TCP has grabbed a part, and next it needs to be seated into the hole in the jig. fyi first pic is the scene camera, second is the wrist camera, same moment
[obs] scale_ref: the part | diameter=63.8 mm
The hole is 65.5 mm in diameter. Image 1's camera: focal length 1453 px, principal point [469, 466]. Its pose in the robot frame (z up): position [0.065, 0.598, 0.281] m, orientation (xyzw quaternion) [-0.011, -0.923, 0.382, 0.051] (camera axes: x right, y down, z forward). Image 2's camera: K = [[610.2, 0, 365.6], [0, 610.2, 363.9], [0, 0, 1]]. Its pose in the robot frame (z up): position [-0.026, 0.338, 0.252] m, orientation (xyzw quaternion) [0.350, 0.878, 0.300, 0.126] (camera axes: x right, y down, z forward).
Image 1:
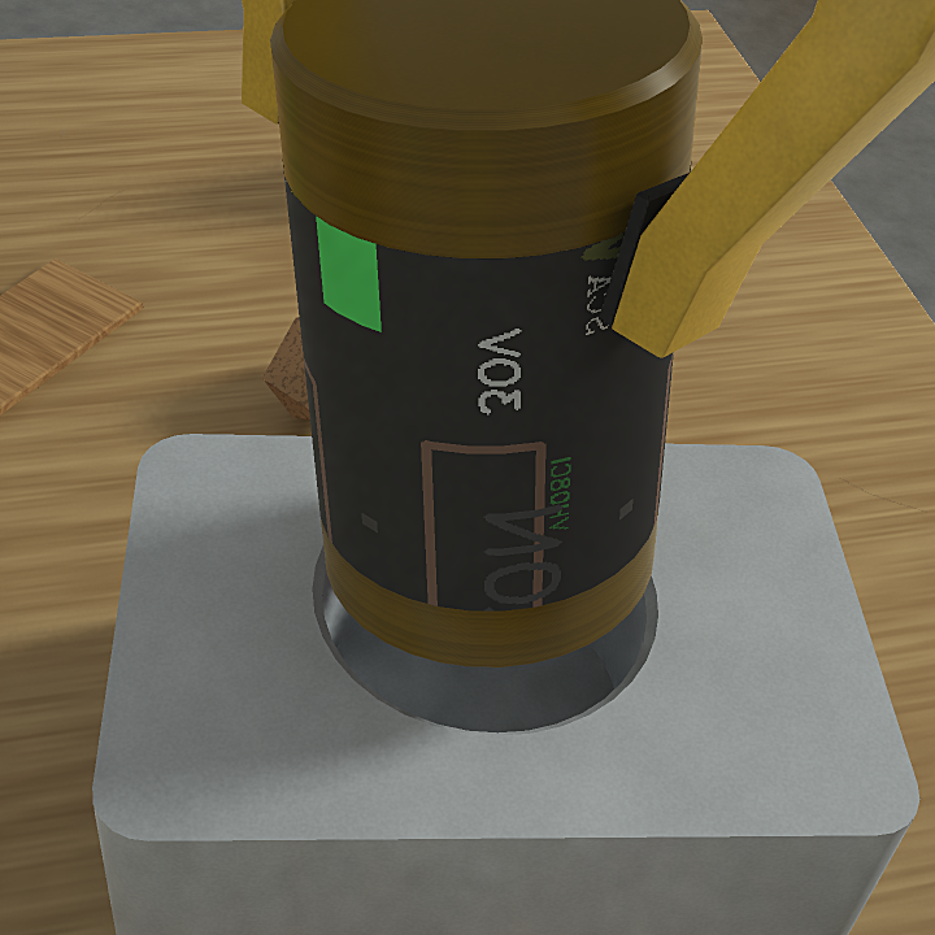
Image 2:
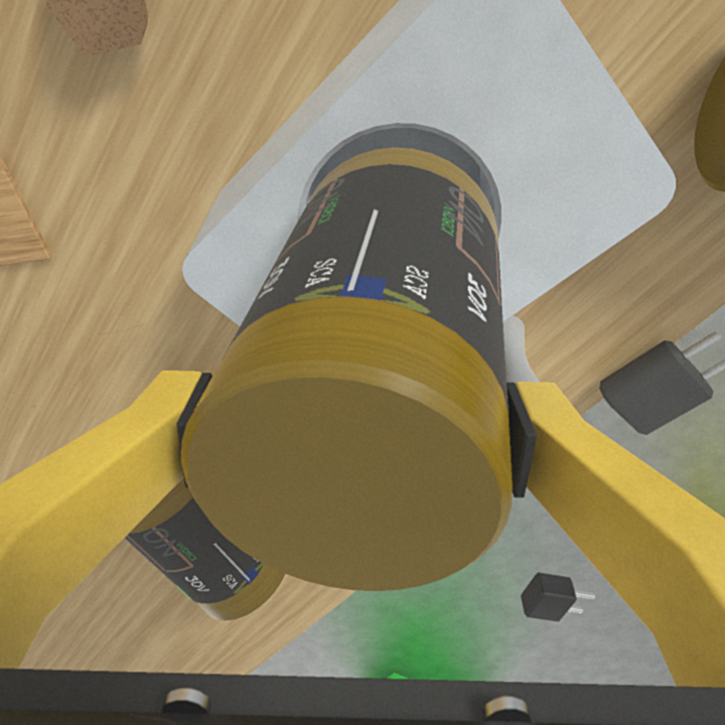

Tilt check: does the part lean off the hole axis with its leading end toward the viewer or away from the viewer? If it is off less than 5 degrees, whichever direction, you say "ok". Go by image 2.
ok

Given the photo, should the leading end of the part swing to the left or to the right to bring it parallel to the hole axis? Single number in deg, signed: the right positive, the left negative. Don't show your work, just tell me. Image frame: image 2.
-8

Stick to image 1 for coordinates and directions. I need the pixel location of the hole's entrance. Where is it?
[486, 590]

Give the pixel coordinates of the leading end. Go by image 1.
[489, 552]

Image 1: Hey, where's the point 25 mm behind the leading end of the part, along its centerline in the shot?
[488, 453]

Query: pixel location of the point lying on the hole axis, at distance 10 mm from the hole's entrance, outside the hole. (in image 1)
[491, 557]

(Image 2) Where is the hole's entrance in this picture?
[399, 227]

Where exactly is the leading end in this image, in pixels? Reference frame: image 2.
[398, 243]

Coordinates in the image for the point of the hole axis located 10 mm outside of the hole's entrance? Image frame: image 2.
[400, 240]

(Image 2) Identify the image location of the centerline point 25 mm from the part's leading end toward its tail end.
[390, 281]

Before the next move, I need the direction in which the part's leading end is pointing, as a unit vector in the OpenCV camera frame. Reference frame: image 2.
[0.14, -0.61, 0.78]

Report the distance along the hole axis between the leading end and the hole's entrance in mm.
11.3 mm

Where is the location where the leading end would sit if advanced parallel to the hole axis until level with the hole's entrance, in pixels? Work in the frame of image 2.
[397, 228]

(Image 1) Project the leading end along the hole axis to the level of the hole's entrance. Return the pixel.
[483, 590]

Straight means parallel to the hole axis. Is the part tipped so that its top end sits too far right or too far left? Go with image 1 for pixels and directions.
left
